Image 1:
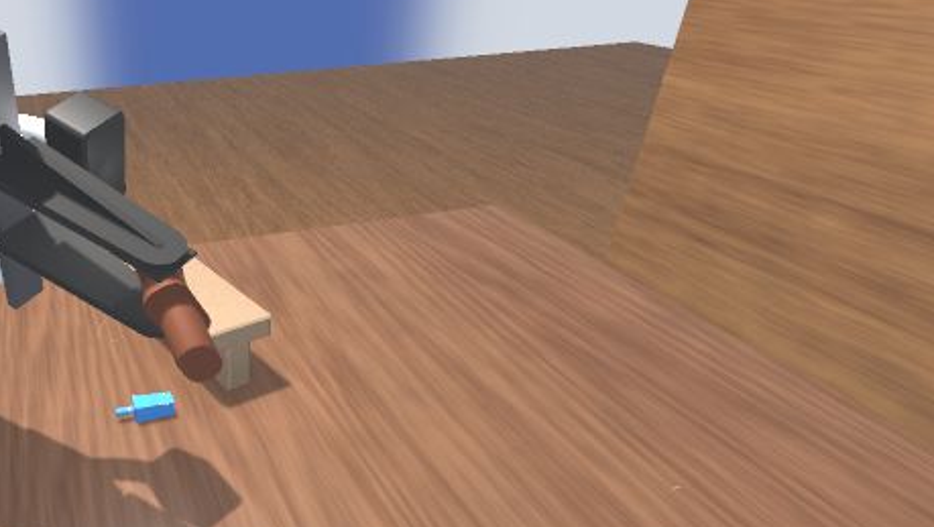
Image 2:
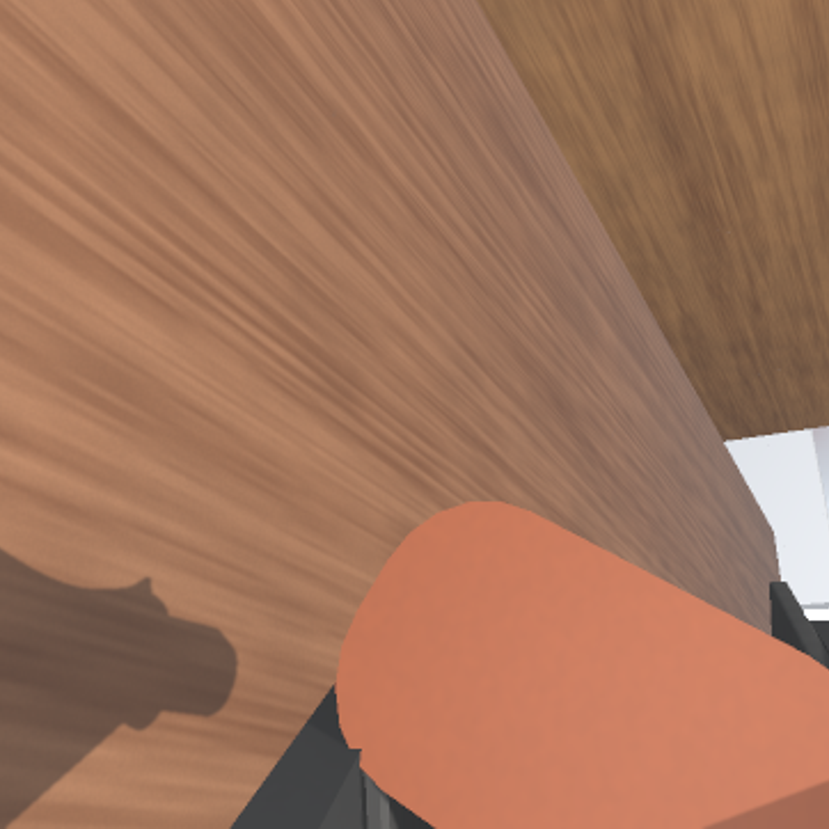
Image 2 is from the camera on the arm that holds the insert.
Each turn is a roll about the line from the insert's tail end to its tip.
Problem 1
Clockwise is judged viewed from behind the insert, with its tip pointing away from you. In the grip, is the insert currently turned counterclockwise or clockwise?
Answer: Clockwise

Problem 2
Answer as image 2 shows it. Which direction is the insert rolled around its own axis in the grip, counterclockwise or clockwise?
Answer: Clockwise

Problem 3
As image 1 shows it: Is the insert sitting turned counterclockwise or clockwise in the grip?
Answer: Counterclockwise
